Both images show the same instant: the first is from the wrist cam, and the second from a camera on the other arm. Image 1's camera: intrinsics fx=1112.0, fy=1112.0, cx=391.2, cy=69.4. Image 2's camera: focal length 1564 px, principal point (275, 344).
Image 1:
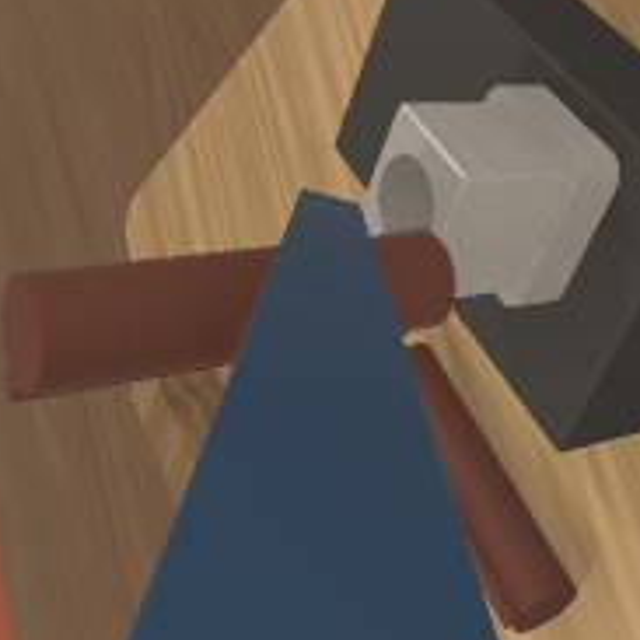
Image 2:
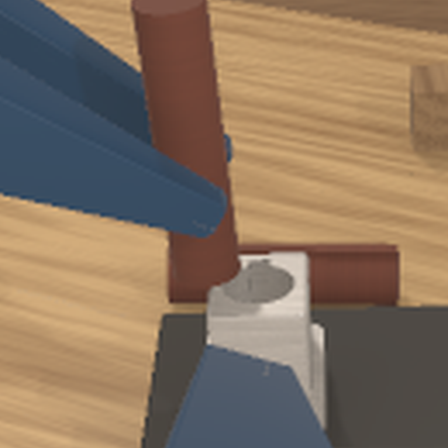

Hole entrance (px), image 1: (405, 202)
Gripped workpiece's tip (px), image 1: (425, 278)
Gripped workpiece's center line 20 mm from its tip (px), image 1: (269, 300)
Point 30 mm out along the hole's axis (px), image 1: (158, 221)
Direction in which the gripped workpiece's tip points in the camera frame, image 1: [0.80, 0.01, 0.60]
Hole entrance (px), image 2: (258, 284)
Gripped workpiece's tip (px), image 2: (207, 269)
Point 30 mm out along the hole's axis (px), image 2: (245, 105)
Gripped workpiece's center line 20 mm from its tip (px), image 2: (191, 156)
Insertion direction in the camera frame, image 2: [0.05, 0.83, 0.56]
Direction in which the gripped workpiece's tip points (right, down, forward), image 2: [0.09, 0.81, 0.58]
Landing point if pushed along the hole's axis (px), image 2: (207, 271)
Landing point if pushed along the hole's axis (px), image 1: (428, 278)
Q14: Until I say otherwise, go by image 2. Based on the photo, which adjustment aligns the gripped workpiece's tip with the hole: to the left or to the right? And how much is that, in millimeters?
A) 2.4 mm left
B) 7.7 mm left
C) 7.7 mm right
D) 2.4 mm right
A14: C
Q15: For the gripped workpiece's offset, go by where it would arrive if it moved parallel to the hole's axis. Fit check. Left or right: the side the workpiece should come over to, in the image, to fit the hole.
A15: Right
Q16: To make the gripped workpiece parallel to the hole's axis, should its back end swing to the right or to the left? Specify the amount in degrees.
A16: 2 deg right
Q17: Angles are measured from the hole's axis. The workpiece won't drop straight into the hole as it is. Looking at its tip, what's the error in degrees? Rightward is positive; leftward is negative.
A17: +2°
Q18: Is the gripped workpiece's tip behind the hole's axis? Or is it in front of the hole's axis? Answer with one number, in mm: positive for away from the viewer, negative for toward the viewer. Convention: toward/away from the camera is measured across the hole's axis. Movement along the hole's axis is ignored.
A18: +5.0
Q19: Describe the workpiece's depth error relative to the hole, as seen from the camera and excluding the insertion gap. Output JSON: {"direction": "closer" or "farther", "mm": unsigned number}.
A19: {"direction": "farther", "mm": 5.0}
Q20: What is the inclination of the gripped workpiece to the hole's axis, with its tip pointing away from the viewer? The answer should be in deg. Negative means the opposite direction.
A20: +1
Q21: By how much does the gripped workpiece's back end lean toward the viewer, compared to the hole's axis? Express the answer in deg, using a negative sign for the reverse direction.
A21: +1
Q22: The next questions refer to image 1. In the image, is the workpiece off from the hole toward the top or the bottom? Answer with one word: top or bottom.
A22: bottom
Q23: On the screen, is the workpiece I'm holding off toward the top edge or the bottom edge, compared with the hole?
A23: bottom
